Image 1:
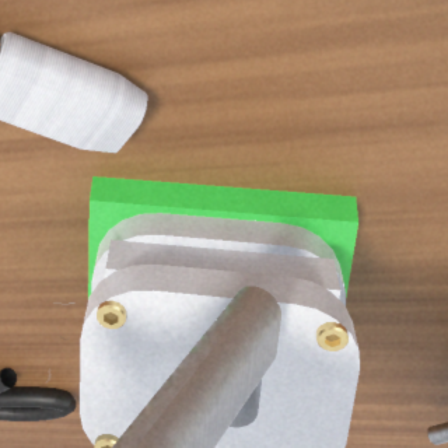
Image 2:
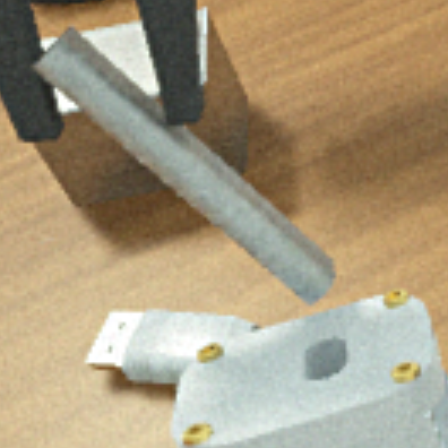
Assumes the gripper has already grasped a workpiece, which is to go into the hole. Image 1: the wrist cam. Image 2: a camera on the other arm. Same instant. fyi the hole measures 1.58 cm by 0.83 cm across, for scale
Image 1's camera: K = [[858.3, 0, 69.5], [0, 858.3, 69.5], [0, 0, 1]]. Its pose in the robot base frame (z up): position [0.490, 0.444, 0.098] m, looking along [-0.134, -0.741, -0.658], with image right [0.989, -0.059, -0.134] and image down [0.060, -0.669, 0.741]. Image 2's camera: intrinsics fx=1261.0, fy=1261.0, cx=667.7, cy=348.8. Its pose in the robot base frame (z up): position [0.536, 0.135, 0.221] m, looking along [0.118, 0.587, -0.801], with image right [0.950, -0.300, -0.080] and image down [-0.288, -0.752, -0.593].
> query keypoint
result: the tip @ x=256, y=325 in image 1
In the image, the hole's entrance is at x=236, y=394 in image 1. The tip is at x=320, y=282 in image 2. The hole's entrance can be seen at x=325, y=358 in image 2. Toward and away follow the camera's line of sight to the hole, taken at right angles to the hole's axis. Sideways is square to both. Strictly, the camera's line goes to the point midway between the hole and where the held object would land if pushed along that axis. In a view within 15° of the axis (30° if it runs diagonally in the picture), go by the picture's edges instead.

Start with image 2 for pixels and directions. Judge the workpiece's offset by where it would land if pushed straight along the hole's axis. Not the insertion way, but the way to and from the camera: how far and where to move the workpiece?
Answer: 20.6 mm closer to the camera
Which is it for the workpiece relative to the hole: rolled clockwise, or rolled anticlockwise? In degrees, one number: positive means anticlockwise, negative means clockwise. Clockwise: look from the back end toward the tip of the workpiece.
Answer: 0
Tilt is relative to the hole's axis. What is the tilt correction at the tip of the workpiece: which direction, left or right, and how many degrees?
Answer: Left, 27°
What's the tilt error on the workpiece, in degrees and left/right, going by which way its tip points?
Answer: 27° right
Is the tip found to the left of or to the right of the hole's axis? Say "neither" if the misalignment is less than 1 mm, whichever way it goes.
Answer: Right
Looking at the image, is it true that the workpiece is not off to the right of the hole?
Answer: No
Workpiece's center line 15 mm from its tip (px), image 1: x=214, y=382
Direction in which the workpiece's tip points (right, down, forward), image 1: [0.58, -0.34, 0.74]
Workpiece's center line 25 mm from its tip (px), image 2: x=222, y=196
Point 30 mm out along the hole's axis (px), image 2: x=268, y=214
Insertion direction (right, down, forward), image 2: [0.19, 0.85, 0.50]
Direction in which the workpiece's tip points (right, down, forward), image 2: [0.60, 0.62, 0.50]
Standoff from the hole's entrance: 6.2 mm
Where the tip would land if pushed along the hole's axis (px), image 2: x=331, y=309
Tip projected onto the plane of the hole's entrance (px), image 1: x=254, y=300
